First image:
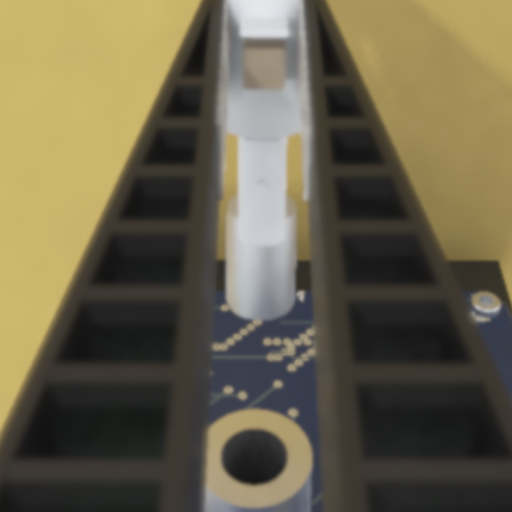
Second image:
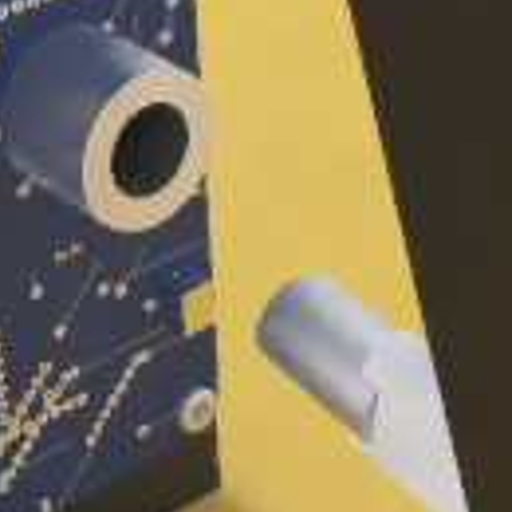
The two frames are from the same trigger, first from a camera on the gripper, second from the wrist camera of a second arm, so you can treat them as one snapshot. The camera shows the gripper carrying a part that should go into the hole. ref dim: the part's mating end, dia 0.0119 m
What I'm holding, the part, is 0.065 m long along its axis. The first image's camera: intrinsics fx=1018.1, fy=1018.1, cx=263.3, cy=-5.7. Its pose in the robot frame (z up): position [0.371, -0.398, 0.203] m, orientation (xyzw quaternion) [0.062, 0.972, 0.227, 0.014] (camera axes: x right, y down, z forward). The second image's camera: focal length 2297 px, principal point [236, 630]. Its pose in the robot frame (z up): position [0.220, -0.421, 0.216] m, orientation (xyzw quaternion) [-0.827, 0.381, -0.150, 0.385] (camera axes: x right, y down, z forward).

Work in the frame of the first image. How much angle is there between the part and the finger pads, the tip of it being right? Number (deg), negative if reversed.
-1

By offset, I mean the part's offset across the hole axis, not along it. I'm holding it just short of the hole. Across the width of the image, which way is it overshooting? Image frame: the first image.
To the right.

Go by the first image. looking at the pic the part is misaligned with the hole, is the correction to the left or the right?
to the left

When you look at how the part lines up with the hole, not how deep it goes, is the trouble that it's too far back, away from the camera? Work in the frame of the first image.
Yes

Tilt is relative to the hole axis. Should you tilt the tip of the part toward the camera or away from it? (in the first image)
away

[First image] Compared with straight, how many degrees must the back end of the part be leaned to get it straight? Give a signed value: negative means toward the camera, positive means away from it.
-11°

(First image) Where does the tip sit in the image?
[260, 301]

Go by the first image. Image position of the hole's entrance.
[254, 456]

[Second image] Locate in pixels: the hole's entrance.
[150, 150]

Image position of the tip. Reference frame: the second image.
[292, 313]

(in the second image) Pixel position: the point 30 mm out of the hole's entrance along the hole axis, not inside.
[316, 244]

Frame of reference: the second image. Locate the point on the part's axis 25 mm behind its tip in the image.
[438, 435]

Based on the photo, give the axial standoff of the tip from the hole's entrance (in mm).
27 mm

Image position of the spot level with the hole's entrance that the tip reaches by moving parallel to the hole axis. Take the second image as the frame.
[149, 228]

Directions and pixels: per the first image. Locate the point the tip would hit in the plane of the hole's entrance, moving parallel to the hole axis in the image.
[260, 409]

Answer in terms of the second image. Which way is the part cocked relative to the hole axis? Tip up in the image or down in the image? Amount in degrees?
Up, 8°
